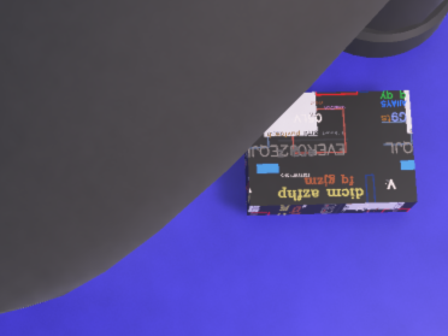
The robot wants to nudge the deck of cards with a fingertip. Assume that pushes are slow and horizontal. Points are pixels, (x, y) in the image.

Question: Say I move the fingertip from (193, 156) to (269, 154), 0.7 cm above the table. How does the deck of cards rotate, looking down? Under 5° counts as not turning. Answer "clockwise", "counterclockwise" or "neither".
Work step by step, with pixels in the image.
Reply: In the image, it goes mostly right.
The center of mass is at (327, 153).
The push's line passes through the center of mass.
Pushing right, through the center of mass, slides it with almost no turn.
Answer: neither
